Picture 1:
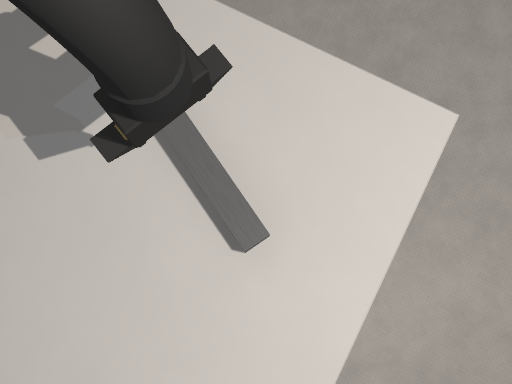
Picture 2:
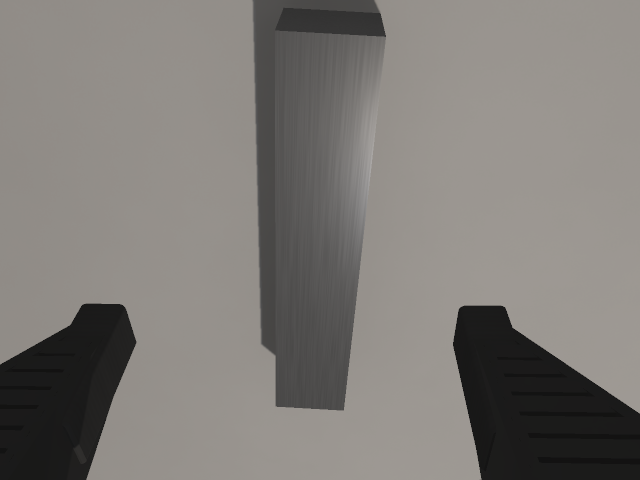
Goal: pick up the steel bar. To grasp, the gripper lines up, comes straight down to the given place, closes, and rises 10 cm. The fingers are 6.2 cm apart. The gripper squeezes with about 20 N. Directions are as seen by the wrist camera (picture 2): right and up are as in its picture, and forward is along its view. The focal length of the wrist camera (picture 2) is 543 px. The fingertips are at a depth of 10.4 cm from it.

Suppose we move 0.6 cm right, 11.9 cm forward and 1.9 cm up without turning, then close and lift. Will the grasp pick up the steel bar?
Yes.

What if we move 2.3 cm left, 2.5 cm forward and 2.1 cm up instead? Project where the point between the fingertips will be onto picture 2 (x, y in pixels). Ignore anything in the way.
(198, 218)

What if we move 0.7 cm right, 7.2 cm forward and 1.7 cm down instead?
(323, 342)

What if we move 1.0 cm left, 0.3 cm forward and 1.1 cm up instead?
(240, 268)

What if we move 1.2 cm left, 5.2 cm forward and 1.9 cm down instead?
(258, 362)

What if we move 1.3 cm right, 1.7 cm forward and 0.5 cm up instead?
(353, 289)

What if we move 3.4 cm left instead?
(111, 324)

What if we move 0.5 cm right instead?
(319, 324)
